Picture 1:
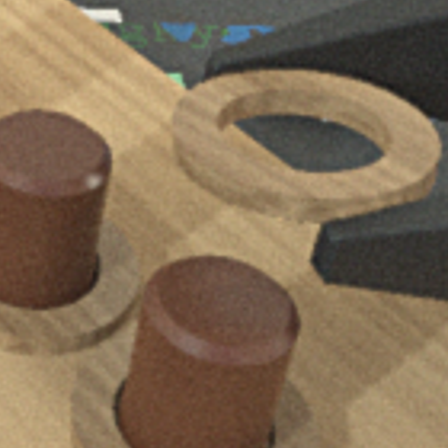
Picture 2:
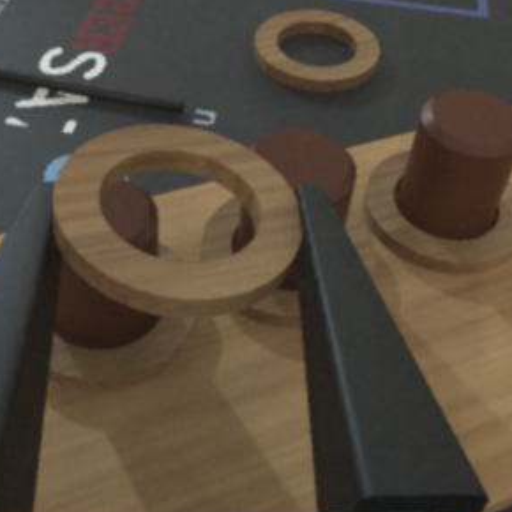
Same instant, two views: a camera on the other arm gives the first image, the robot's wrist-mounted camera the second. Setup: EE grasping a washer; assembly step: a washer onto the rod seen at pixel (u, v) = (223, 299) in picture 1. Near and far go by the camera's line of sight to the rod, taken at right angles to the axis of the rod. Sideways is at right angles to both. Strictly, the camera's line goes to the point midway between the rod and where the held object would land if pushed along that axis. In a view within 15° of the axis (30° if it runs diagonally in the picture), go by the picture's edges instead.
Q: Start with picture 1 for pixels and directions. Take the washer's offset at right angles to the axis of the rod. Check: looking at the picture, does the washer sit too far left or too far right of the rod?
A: Too far right

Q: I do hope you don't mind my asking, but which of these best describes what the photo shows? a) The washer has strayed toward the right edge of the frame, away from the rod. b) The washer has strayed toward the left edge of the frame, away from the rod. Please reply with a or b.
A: a

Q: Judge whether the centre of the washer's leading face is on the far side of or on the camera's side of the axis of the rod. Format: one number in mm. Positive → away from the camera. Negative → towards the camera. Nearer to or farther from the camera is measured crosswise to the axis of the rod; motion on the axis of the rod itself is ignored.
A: +21.4

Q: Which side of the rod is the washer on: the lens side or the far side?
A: the far side

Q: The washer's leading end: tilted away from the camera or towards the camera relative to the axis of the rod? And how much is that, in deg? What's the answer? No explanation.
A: towards, 6°

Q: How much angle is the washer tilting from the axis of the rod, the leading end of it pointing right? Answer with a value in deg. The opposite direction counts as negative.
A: +6

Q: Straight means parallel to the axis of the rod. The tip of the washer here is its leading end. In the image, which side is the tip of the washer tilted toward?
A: Right

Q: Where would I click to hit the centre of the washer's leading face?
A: [299, 154]

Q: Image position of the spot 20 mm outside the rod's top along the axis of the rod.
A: [249, 196]

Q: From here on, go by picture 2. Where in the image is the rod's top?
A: [96, 210]

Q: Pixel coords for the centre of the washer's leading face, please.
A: [176, 222]

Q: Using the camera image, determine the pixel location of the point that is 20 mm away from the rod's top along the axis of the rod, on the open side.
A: [88, 126]

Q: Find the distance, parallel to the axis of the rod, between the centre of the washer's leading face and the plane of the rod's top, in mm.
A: 13.8 mm

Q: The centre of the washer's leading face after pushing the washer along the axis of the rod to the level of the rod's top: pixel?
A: [176, 278]

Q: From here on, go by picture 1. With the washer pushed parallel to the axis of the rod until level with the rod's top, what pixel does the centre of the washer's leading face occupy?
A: [281, 221]

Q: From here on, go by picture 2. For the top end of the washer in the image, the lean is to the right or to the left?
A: right
